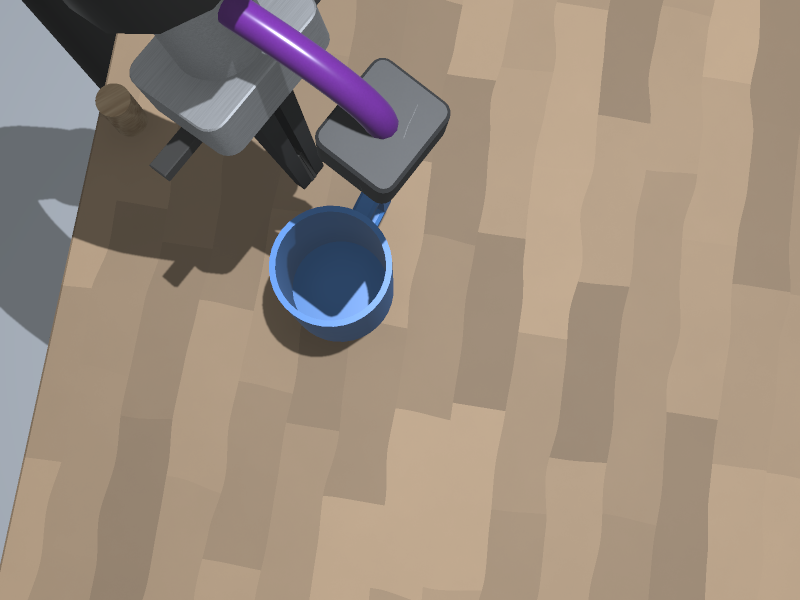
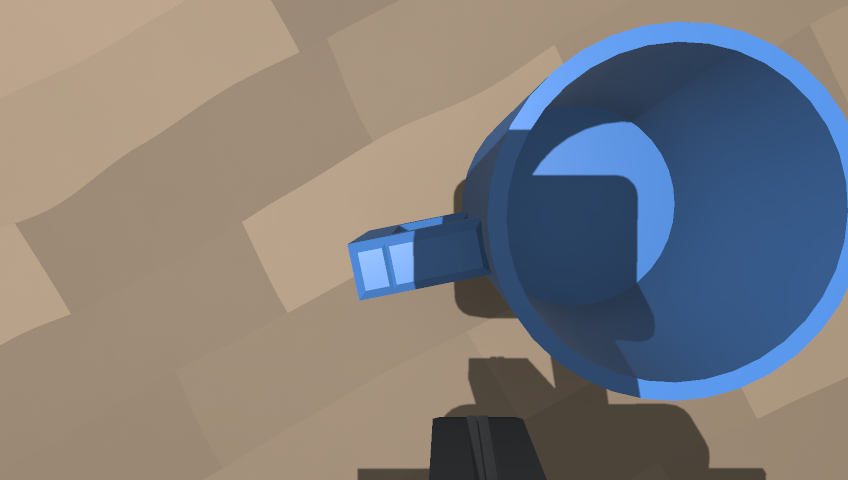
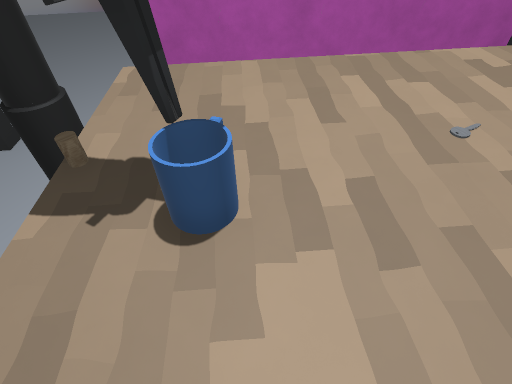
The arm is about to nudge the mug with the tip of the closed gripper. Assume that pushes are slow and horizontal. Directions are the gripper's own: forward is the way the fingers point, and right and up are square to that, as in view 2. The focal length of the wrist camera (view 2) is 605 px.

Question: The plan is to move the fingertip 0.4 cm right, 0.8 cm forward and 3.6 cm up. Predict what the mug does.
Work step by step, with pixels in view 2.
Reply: The push goes from [476, 428] to [498, 248].
In view 2, it goes mostly up.
The center of mass is at [579, 214]. Projected to the push's height, it's at [625, 220].
The push's line passes left of the center of mass.
Pushing up, left of the center of mass, turns it clockwise.
Answer: It slides, and turns clockwise by about 20° (seen from above).

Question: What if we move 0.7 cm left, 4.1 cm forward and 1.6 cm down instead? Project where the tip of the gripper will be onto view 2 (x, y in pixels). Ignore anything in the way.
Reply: [437, 392]

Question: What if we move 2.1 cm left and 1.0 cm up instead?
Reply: [372, 382]
